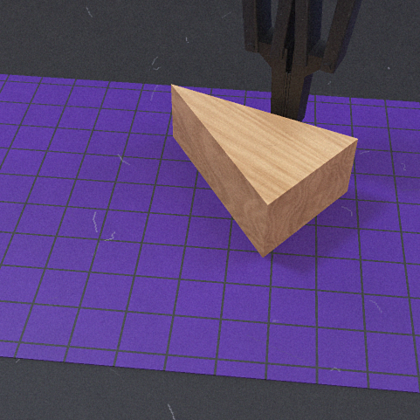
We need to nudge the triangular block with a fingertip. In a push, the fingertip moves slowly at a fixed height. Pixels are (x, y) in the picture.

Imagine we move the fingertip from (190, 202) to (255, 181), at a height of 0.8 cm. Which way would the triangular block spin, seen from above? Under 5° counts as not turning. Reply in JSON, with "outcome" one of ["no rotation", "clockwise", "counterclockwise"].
{"outcome": "no rotation"}

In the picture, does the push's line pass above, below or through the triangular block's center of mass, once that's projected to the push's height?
Through it

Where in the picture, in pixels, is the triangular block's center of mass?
(260, 166)

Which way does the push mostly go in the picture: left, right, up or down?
right
